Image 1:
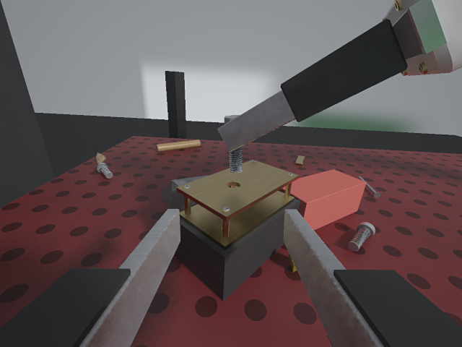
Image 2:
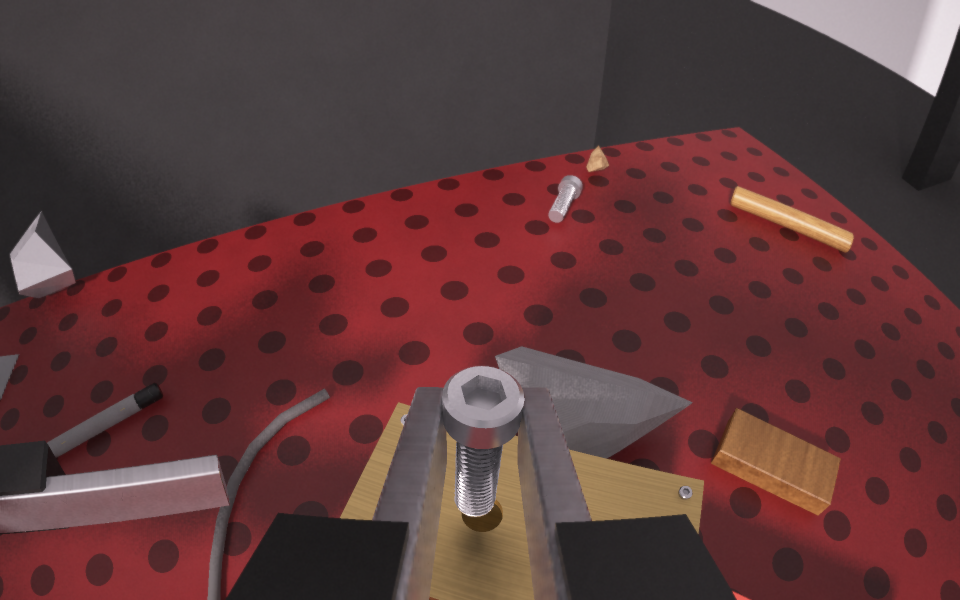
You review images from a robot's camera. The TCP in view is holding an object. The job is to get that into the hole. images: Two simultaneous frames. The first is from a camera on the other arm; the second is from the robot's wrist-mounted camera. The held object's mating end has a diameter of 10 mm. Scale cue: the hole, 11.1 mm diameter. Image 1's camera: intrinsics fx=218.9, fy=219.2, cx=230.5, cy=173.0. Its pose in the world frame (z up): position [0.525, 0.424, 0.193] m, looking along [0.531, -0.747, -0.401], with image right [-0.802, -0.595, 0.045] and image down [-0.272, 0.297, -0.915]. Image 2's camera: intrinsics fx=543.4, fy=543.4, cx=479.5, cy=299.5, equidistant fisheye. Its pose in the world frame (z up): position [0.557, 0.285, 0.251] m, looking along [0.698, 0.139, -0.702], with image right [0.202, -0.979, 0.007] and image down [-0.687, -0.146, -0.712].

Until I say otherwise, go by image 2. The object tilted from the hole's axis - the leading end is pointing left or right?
left
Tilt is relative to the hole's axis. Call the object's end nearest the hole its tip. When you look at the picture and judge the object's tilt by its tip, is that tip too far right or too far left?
The tip is too far left.
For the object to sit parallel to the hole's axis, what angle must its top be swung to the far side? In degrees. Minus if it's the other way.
-5
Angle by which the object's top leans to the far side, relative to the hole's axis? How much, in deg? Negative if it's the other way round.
5
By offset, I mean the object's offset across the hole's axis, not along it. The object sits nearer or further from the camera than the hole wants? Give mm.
Nearer, 2.2 mm.
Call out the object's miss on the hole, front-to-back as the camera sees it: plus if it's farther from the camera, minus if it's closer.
-2.2 mm
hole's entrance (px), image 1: (233, 184)
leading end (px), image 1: (235, 170)
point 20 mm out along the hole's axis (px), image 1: (234, 161)
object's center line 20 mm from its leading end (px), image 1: (235, 145)
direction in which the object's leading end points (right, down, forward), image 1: [0.02, 0.94, 0.33]
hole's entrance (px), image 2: (482, 513)
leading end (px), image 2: (474, 500)
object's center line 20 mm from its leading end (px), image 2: (478, 454)
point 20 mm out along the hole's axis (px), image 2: (483, 480)
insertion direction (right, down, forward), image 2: [-0.01, 0.71, 0.70]
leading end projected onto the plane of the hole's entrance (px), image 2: (474, 520)
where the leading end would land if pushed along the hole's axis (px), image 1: (235, 186)
